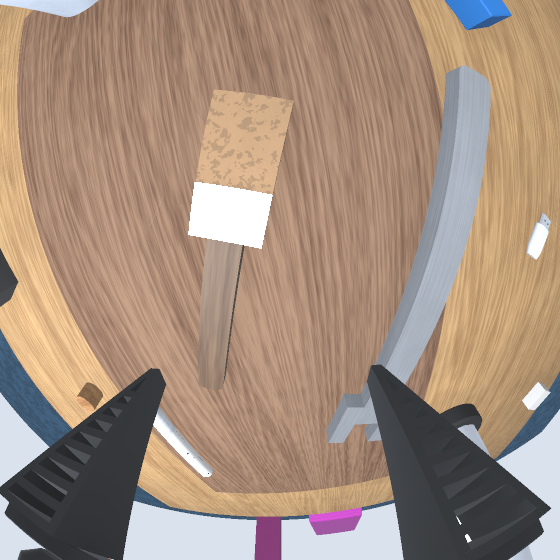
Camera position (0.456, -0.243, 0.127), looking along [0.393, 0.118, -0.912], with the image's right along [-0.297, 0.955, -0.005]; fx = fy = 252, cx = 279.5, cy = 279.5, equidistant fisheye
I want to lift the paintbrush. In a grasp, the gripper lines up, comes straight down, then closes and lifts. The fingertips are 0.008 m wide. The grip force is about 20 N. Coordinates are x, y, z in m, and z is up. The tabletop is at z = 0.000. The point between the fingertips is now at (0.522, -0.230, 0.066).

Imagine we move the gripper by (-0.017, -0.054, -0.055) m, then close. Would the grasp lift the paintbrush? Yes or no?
No
